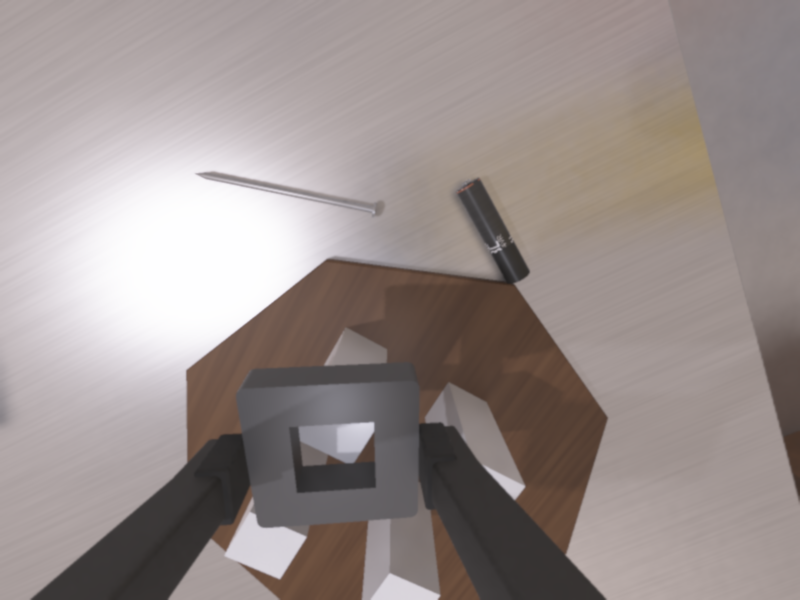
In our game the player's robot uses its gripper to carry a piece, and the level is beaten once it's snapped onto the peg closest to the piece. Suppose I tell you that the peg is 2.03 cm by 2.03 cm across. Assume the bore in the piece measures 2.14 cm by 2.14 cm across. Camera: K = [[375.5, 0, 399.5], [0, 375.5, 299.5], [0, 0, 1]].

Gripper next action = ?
Swing the piece's tail end 5° left and 3° towards the camera, pivoting on its leading end. Twist it 31° clockwise, as seen from its tail end. Move the piece 1.0 mm away from the camera. Then slide it straight on.

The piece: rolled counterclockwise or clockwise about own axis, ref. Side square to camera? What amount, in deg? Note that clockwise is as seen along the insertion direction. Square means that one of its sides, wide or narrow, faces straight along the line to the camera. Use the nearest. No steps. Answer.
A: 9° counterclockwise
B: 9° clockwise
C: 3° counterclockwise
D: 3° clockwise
A

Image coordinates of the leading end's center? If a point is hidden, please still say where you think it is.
(337, 433)

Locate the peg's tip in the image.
(338, 426)

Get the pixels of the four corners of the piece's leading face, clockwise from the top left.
(247, 368), (414, 361), (413, 489), (267, 499)

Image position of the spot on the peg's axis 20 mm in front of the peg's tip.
(326, 472)

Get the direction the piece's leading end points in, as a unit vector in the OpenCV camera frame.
[-0.08, -0.32, 0.94]

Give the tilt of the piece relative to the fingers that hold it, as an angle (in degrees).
8

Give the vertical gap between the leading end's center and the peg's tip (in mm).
4.9

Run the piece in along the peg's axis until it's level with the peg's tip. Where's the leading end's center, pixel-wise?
(339, 423)
